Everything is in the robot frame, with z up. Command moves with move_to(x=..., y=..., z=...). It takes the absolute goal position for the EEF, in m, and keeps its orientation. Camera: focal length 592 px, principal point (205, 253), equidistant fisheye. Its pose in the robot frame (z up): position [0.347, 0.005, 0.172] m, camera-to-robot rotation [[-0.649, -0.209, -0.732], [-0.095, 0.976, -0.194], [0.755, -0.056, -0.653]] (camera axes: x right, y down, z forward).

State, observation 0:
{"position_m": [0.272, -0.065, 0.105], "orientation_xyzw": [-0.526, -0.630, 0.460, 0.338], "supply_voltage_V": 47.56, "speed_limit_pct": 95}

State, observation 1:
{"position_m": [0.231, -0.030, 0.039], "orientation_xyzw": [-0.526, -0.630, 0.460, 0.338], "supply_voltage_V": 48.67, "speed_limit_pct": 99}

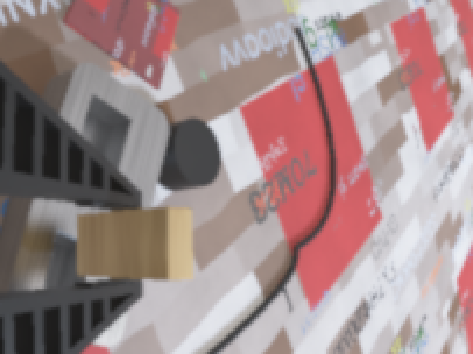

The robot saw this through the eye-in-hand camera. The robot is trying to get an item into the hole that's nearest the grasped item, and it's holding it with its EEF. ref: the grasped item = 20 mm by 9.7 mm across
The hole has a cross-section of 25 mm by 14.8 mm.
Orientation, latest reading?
[-0.526, -0.630, 0.460, 0.338]
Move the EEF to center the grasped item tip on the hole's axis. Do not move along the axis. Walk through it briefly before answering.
Now at [0.231, -0.030, 0.039]
Move by [0.000, 0.010, 0.000]
x: 0.231 + 0.000 = 0.231
y: -0.030 + 0.010 = -0.020
z: 0.039 + 0.000 = 0.039
Answer: move_to(x=0.231, y=-0.020, z=0.039)
